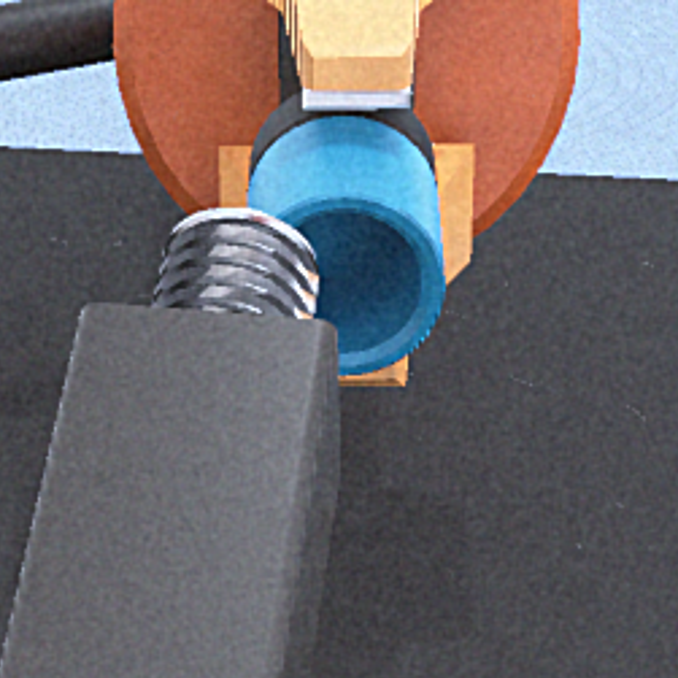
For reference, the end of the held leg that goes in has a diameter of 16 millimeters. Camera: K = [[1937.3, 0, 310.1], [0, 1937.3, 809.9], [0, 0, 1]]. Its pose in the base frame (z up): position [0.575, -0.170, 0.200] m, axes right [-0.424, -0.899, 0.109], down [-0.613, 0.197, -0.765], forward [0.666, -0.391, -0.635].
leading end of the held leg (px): [242, 262]
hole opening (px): [343, 289]
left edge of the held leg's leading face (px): [169, 254]
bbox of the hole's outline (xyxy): [265, 217, 421, 357]
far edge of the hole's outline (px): [340, 358]
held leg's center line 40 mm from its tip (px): [178, 597]
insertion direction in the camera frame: [0.01, -0.70, 0.71]
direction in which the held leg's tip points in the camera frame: [0.13, -0.88, 0.46]
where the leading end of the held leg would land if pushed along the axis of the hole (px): [246, 203]
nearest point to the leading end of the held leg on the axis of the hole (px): [344, 350]
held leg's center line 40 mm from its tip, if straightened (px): [227, 500]

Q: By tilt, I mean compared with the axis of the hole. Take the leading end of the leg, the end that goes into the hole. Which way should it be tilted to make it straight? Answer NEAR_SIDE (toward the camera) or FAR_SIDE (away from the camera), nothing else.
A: FAR_SIDE

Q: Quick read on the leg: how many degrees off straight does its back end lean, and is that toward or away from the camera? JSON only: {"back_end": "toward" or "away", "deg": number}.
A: {"back_end": "away", "deg": 18}

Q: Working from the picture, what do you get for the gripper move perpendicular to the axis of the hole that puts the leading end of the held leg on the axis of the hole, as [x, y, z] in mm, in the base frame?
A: [-4.1, -10.5, -8.6]

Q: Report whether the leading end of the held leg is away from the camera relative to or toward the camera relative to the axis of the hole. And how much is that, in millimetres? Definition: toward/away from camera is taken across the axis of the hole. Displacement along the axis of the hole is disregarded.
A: toward, 9.6 mm

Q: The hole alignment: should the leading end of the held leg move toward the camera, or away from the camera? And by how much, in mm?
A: away, 9.6 mm

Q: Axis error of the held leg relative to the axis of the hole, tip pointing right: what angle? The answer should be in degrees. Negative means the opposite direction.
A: 6

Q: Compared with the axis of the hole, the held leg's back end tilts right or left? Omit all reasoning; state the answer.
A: left

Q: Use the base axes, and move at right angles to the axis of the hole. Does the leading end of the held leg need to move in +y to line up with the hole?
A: no

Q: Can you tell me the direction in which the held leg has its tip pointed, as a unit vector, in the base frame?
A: [0.79, -0.47, 0.39]
